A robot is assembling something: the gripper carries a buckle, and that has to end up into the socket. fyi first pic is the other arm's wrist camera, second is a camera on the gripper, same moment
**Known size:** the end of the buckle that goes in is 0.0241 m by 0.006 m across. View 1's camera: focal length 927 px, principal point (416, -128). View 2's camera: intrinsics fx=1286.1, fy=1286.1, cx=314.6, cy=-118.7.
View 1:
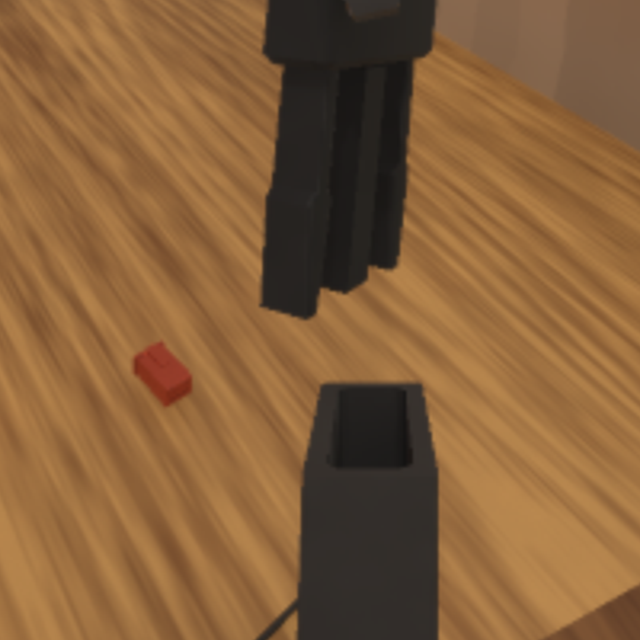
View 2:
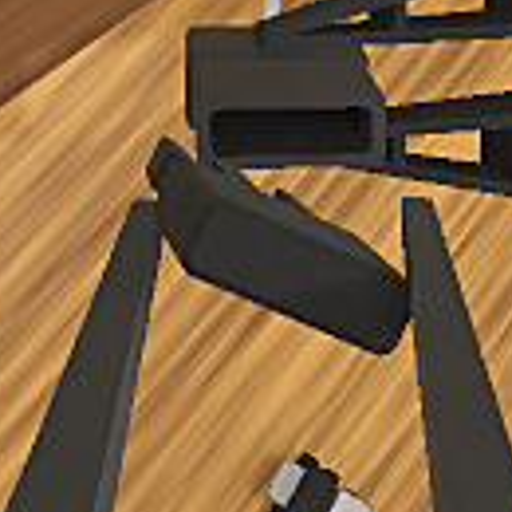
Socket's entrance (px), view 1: (371, 422)
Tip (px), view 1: (334, 284)
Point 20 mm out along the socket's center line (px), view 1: (374, 209)
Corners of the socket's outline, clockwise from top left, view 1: (338, 387), (405, 387), (414, 468), (326, 469)
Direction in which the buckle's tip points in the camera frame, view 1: [-0.08, 0.99, -0.10]
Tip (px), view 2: (218, 183)
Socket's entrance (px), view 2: (291, 131)
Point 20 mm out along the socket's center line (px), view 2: (303, 169)
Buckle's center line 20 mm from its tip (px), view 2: (248, 217)
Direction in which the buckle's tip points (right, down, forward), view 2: [-0.27, 0.00, 0.96]
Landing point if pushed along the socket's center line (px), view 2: (216, 161)
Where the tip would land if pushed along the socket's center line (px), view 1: (331, 390)
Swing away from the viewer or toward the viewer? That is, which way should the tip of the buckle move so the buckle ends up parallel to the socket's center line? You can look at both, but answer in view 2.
Toward
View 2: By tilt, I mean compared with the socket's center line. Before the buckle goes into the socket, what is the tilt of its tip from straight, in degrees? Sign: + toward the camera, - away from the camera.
-2°
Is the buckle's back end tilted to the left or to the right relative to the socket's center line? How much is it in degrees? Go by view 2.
10° right
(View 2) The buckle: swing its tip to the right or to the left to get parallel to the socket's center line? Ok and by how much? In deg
10° right
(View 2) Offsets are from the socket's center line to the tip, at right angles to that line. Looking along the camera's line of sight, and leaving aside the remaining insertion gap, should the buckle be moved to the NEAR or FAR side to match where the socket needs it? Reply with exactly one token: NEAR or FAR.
NEAR
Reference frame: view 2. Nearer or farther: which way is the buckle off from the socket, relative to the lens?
Farther
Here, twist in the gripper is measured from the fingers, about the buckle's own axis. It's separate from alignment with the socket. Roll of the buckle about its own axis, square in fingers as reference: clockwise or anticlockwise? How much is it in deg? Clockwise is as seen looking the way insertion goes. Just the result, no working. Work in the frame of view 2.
27° clockwise
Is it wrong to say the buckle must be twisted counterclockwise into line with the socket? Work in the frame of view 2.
No
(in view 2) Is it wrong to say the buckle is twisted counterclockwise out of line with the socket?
Yes
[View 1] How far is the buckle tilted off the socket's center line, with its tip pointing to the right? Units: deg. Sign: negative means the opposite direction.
-4
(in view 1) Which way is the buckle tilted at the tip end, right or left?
Left
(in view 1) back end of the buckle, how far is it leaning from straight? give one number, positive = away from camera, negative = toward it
-10°
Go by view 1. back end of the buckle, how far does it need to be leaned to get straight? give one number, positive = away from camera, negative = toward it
+10°
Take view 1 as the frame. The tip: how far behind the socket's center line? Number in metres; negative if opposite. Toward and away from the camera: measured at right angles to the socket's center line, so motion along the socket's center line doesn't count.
0.012
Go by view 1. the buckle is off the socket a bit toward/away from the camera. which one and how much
away, 12 mm
